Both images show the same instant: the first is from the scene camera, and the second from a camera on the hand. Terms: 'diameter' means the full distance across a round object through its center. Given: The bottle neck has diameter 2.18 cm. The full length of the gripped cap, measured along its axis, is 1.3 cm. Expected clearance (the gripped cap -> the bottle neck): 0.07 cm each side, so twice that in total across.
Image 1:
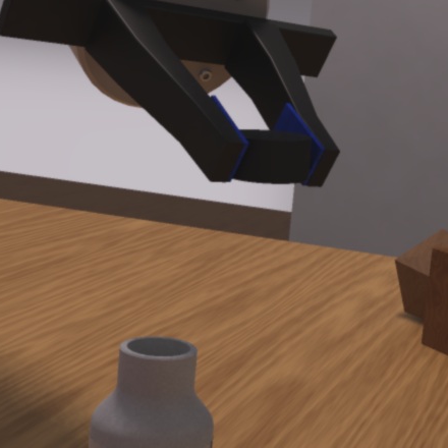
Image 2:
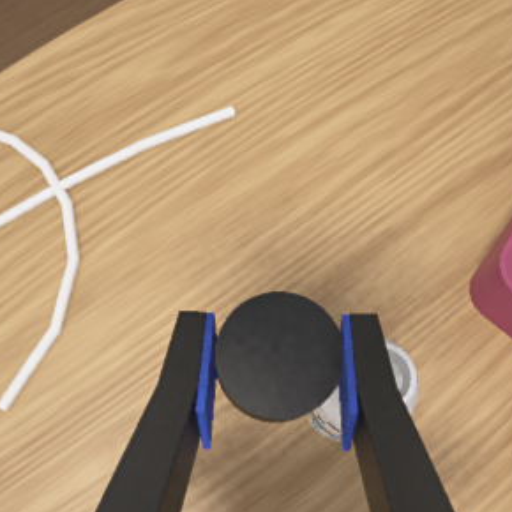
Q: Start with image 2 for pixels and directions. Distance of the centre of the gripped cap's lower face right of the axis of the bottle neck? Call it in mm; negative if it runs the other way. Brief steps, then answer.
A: Leading end at [275, 363], bottle neck at [382, 377]
Gap along the axis ≈ 48.4 mm
Pushed straight on, it lands at [268, 387]
Its miss has a component of 113.5 px left
Scale that way ≈ 3.38 px/mm
Offset = 113.5 / 3.38 = 33.6 mm
Answer: -33.6
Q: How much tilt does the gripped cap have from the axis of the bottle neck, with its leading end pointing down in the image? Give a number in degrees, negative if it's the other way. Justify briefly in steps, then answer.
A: Leading end at [275, 363]
10 mm back along its center line: [279, 356]
If it were straight, that would be at [277, 356]
The difference has a component of 0.2 px up in the image
At about 4.92 px/mm, that's 0.2 / 4.92 = 0.0 mm
Its back end leans asin(0.0 / 10) = 0° that way
Answer: 0
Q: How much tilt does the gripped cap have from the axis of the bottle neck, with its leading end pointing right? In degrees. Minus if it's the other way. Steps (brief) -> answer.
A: Leading end at [275, 363]
10 mm back along its center line: [279, 356]
If it were straight, that would be at [277, 356]
The difference has a component of 2.2 px right
At about 5.0 px/mm, that's 2.2 / 5.0 = 0.4 mm
Its back end leans asin(0.4 / 10) = 2° that way, so its leading end points left
Answer: -2
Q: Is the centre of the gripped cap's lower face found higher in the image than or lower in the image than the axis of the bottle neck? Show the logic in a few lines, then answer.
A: Leading end at [275, 363], bottle neck at [382, 377]
Gap along the axis ≈ 48.4 mm
Pushed straight on, it lands at [268, 387]
Its miss has a component of 9.4 px down in the image
Scale that way ≈ 3.36 px/mm
Offset = 9.4 / 3.36 = 2.8 mm
Answer: Lower
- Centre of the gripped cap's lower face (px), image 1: [266, 176]
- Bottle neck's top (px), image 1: [158, 346]
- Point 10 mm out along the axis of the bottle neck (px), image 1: [161, 312]
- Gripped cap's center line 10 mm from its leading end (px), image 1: [268, 143]
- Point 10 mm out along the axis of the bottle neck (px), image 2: [389, 373]
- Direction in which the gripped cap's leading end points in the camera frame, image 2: [-0.09, 0.33, 0.94]
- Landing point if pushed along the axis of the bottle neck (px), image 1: [251, 333]
